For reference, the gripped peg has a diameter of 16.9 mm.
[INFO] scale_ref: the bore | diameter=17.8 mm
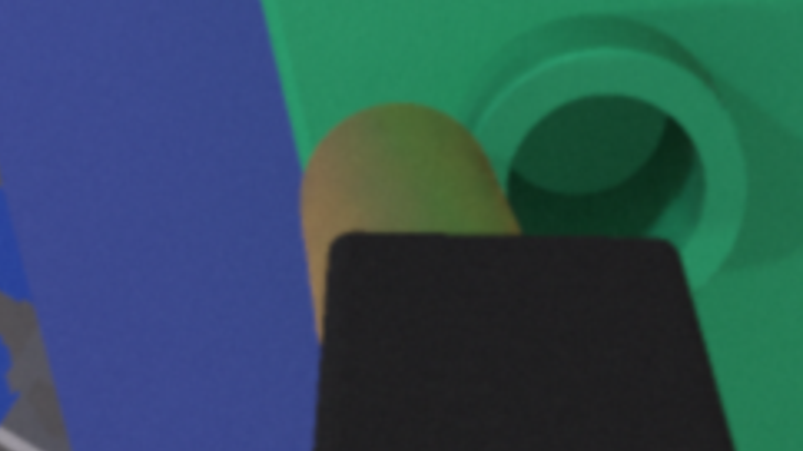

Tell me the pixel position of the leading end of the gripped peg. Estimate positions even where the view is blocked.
(396,191)
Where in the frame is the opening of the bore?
(606,190)
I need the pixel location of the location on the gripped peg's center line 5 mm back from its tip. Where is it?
(401,209)
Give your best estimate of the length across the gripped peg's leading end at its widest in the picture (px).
148 px
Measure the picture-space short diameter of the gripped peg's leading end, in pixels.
143 px
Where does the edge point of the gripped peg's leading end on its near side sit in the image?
(379,121)
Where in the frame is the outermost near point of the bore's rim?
(585,96)
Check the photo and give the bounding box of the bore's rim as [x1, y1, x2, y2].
[506, 94, 705, 285]
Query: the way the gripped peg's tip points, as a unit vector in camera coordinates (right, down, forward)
[-0.08, -0.07, 0.99]
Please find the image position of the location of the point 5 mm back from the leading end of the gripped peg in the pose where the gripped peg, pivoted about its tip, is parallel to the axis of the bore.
(398,213)
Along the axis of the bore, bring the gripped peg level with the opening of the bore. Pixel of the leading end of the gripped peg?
(394,175)
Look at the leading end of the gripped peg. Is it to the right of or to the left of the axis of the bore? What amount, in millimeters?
Left, 18.0 mm
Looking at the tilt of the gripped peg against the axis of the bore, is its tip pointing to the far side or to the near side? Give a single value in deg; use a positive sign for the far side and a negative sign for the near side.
3
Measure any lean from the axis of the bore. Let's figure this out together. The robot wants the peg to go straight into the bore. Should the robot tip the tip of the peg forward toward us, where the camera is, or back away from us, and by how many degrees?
Forward toward us, 3 degrees.
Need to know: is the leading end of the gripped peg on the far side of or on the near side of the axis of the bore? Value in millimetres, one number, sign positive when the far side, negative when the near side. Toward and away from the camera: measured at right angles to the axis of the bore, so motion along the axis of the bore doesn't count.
-5.6
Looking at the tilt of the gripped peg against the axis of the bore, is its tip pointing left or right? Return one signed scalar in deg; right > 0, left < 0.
-4
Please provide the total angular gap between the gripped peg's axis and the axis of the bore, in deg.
5°
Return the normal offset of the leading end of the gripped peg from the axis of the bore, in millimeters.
18.8 mm
